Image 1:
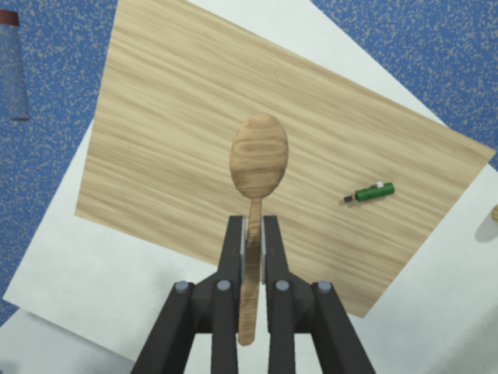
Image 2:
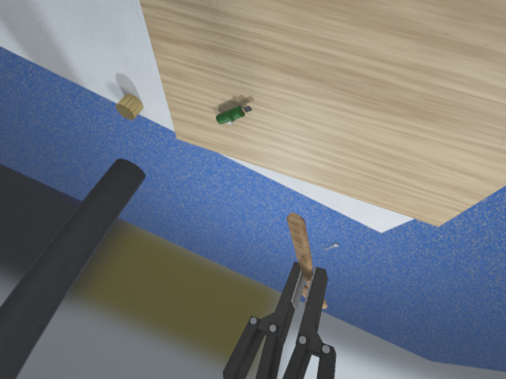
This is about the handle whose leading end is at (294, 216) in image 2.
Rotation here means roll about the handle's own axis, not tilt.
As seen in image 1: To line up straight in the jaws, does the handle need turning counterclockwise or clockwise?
Clockwise
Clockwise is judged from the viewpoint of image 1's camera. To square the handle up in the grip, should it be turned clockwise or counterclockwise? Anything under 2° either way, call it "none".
Clockwise
